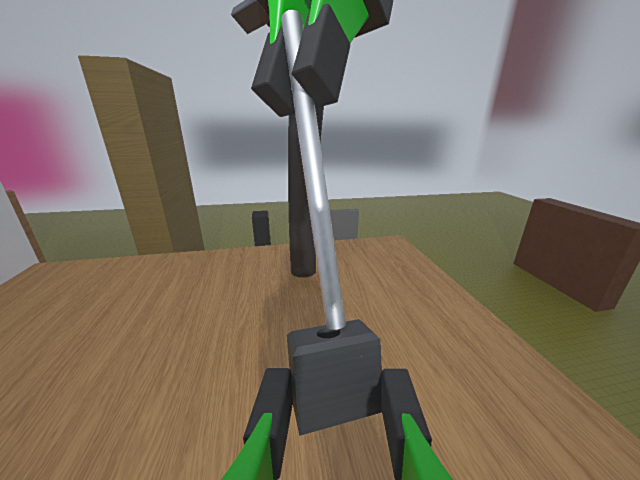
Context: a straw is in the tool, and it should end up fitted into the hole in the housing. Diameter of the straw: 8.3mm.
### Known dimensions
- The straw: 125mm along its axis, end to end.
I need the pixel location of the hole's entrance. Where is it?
(328, 332)
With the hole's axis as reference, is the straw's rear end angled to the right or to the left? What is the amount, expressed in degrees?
left, 4 degrees
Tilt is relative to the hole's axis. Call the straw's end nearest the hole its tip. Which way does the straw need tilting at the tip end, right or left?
Left
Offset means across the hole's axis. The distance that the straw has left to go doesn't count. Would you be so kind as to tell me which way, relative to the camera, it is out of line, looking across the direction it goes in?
Away from the camera
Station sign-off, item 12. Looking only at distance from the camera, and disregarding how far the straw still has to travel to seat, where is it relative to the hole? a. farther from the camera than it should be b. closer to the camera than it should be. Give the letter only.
a
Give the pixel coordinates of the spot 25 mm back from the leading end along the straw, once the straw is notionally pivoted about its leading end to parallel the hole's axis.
(332, 266)
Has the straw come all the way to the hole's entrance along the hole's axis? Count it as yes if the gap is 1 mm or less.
yes
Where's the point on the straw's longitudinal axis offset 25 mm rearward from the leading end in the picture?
(327, 266)
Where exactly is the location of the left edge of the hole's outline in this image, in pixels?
(316, 333)
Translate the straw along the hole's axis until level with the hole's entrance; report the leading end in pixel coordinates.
(336, 326)
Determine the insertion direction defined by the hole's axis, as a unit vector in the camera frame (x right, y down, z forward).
[0.06, 0.99, 0.10]
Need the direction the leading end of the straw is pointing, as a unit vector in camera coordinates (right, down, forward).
[0.14, 0.99, 0.04]
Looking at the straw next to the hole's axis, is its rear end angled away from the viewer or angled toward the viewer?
away
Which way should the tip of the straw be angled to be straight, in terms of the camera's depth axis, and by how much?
Away from the camera, 3°
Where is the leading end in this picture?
(336, 325)
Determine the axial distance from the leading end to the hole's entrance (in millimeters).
1 mm
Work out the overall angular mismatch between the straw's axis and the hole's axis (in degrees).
6 degrees
